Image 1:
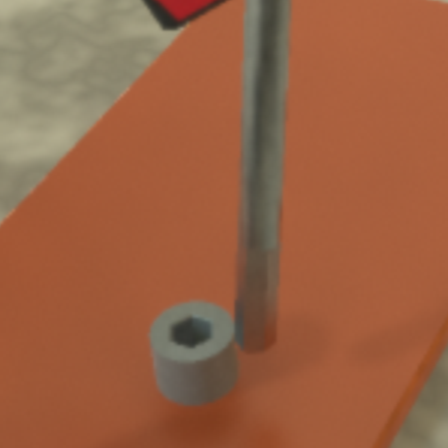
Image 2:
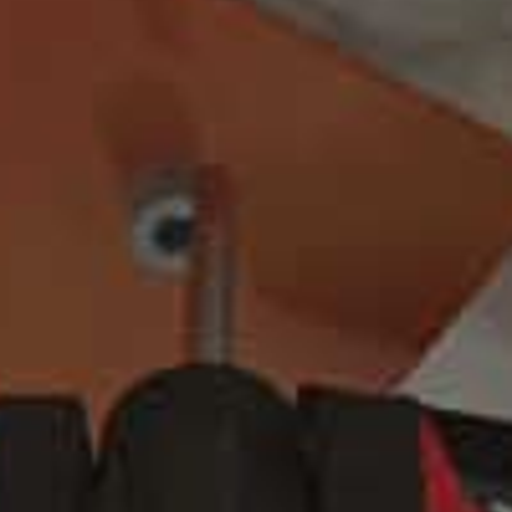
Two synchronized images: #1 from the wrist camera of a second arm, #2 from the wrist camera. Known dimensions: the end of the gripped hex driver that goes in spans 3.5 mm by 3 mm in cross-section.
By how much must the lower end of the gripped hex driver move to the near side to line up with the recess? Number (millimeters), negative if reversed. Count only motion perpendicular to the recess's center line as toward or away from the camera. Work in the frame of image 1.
-2.9
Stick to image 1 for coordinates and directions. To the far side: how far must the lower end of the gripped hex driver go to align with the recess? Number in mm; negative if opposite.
2.9
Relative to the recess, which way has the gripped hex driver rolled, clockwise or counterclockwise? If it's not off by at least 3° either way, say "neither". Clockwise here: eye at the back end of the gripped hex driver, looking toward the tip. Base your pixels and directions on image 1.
counterclockwise
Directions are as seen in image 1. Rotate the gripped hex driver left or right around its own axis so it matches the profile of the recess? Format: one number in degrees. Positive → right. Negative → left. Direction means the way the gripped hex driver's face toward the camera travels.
-23
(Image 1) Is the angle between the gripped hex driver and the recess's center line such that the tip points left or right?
left
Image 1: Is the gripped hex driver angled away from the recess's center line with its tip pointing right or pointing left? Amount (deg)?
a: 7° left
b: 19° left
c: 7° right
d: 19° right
a
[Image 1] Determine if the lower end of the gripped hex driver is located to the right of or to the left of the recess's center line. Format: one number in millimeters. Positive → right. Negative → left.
5.0
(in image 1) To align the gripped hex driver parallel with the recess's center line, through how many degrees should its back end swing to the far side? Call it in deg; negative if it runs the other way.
-9
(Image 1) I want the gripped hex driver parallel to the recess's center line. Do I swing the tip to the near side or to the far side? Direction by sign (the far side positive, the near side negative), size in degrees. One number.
9
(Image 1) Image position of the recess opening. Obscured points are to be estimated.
(191, 330)
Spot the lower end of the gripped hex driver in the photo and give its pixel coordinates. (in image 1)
(255, 343)
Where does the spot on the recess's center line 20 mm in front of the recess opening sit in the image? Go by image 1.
(166, 141)
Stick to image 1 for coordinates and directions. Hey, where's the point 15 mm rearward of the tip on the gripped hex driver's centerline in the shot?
(261, 184)
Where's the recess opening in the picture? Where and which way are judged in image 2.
(175, 235)
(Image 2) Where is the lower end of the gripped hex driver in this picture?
(214, 182)
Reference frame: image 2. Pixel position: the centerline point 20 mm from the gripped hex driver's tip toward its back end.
(208, 312)
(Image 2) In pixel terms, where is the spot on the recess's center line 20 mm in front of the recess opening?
(211, 397)
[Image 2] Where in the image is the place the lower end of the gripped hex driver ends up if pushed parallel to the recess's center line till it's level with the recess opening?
(213, 179)
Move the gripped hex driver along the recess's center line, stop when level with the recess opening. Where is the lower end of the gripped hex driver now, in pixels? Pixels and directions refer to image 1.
(255, 347)
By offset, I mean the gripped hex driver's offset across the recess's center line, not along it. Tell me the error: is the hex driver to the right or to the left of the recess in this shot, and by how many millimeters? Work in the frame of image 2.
To the right, 3.8 millimeters
